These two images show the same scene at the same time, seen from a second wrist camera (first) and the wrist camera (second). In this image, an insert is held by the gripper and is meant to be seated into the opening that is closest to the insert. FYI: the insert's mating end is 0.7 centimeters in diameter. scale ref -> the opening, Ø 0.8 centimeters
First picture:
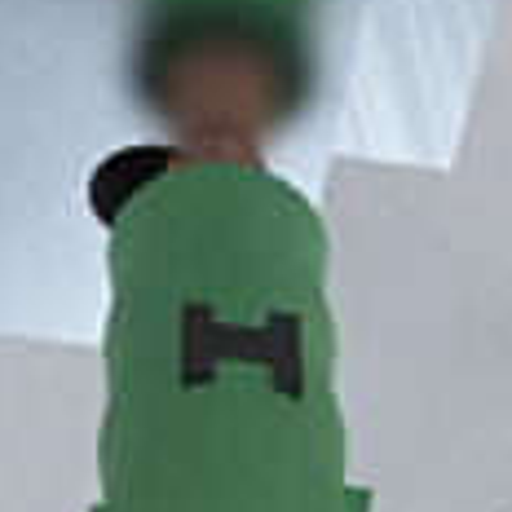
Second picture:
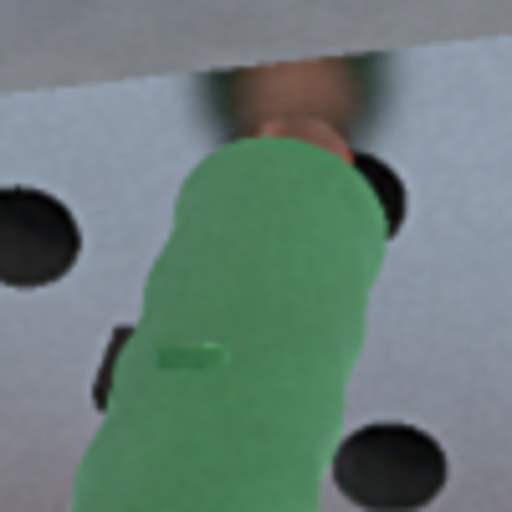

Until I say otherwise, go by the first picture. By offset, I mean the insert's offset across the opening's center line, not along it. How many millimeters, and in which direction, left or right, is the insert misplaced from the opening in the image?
4.3 mm, right
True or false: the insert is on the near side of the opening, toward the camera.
True
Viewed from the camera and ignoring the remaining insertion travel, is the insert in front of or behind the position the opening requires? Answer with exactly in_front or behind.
in_front
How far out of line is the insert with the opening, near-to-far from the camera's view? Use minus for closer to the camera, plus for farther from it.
-1.9 mm
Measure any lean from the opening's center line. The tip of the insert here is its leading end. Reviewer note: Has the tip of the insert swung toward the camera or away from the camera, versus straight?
The tip has swung 6.0° away from the camera.
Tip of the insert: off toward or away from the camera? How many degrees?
Away, 6.0°
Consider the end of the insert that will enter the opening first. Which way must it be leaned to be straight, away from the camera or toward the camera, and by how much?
Toward the camera, 6.0°
